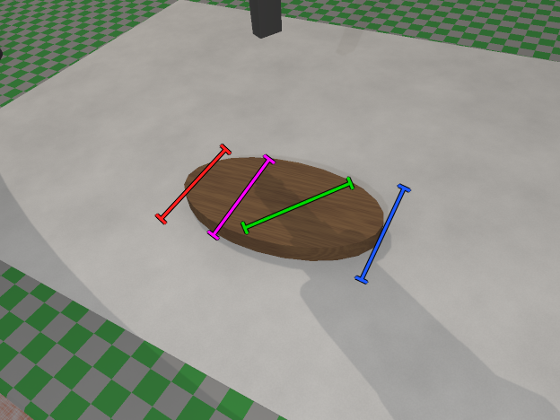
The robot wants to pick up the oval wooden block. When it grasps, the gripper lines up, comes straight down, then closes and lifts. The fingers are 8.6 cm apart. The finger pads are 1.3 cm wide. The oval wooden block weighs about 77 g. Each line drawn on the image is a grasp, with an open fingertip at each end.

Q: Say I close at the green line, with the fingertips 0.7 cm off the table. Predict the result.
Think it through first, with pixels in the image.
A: Open fingertips: (244, 227) and (350, 183)
Way in: a finger hits the oval wooden block at (246, 227).
Answer: A finger hits the oval wooden block on the way in.
